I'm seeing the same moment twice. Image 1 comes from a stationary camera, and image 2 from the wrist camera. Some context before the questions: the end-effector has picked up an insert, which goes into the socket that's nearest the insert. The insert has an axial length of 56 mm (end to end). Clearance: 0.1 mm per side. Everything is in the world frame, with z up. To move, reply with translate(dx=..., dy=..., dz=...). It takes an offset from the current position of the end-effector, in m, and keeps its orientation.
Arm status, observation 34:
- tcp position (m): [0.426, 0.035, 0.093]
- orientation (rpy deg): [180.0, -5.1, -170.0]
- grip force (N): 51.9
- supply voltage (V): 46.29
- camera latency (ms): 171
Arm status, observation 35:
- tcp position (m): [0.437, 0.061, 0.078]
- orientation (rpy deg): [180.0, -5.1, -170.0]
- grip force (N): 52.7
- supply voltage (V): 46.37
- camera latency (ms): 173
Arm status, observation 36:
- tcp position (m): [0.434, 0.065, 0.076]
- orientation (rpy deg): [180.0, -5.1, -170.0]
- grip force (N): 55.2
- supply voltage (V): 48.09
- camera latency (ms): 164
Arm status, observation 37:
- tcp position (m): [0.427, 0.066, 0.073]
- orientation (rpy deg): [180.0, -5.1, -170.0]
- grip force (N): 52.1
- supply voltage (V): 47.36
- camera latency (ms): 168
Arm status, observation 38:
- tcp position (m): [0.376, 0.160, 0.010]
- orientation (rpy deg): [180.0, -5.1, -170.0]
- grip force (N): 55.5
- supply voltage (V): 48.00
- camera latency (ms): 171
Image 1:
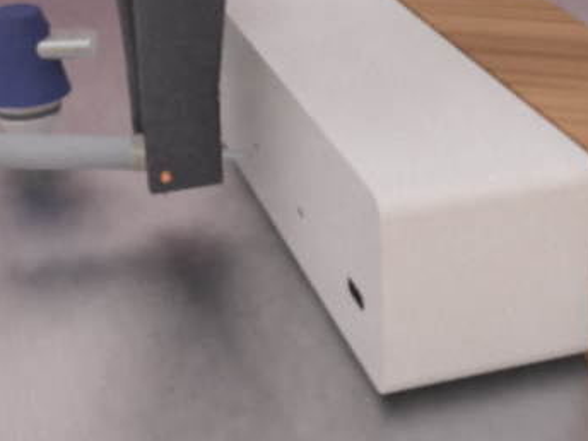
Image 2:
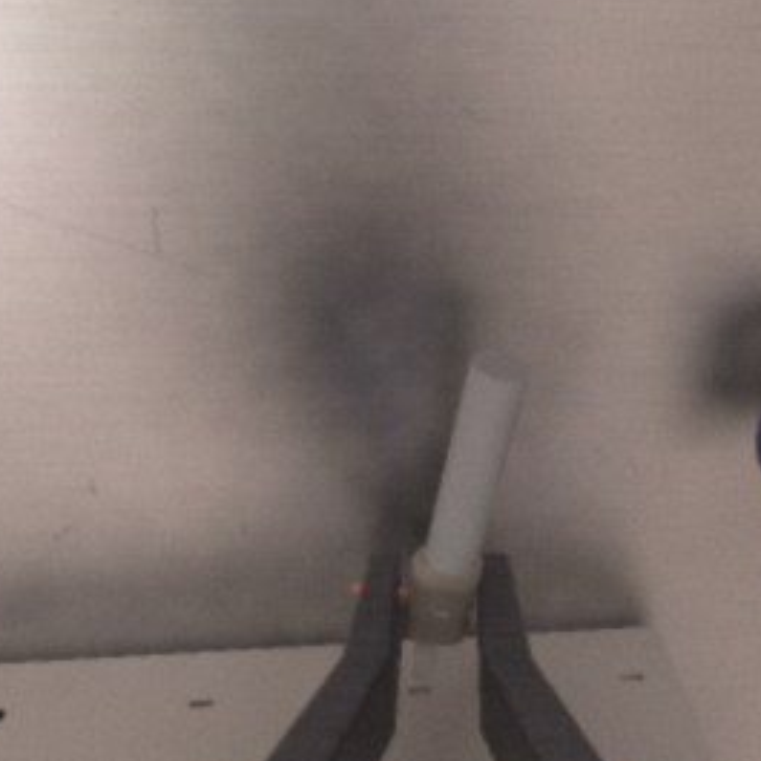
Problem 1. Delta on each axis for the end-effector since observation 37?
[-0.051, 0.094, -0.063]
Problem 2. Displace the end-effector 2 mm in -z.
translate(dx=0.000, dy=0.000, dz=-0.002)
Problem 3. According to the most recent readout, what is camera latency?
171 ms
